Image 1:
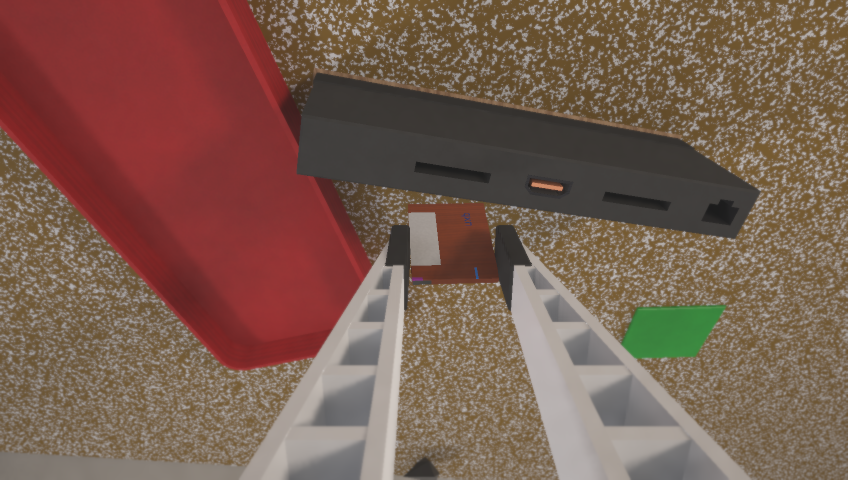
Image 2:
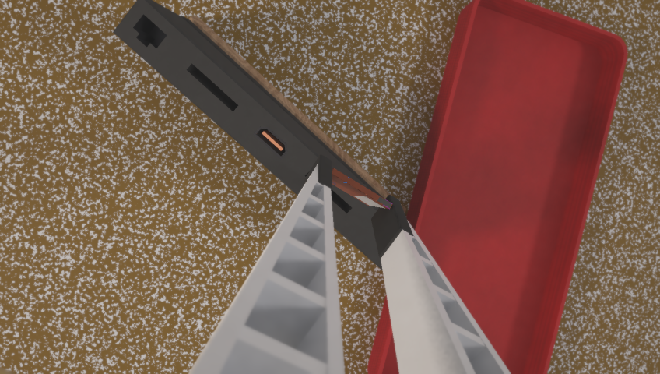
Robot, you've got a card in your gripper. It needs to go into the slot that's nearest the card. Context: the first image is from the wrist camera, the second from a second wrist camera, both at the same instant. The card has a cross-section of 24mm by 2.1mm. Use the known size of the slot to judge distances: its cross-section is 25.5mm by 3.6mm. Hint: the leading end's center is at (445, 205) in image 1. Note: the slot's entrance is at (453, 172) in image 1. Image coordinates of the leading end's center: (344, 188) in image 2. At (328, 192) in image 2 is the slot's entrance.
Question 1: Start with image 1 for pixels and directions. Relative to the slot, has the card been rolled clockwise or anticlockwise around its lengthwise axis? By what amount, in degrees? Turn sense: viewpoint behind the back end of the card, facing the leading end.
11.1° anticlockwise
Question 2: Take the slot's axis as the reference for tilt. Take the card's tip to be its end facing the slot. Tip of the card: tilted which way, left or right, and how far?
6.3° to the right
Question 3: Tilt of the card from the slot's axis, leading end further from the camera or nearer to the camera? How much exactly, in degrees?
13.8° nearer
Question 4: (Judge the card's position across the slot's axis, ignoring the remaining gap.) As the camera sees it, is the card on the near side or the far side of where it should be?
the far side
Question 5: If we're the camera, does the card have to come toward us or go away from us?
toward us
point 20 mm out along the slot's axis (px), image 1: (462, 198)
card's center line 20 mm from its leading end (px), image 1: (451, 250)
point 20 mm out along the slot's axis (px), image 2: (328, 203)
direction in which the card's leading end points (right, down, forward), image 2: [-0.15, 0.00, 0.99]
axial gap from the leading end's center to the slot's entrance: 11 mm
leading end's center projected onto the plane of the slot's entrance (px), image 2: (343, 183)
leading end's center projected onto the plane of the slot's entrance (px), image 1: (441, 191)
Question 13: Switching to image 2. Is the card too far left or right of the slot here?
right
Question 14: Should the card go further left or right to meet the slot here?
left
